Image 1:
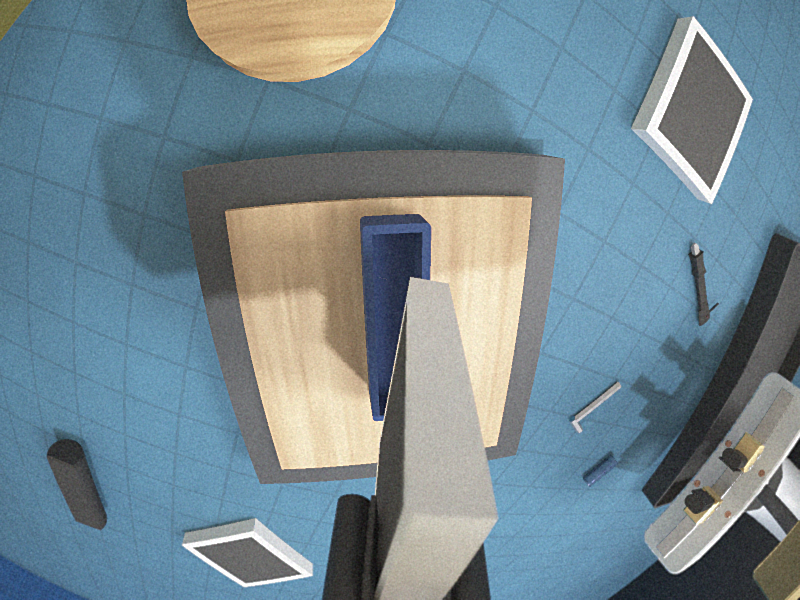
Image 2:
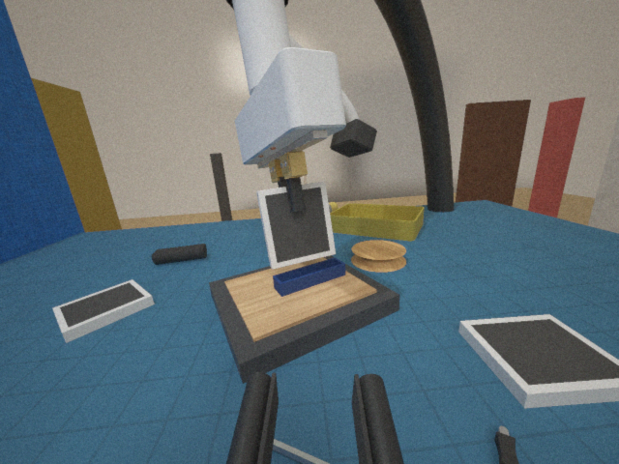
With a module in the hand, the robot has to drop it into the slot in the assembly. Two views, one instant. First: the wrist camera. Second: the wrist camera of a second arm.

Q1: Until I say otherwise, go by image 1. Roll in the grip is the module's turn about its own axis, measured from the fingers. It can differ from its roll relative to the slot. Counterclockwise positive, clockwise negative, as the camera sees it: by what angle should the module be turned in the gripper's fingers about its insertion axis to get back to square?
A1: 10°
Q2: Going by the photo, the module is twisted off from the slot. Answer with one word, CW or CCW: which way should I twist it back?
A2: CCW
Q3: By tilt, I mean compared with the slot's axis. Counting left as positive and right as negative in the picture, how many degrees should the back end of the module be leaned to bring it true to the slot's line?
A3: -10°
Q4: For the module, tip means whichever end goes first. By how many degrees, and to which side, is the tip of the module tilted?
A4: 10° to the right
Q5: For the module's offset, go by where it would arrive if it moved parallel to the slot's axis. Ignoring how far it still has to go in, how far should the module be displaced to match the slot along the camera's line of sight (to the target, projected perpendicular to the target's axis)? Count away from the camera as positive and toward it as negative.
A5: -7.4 mm
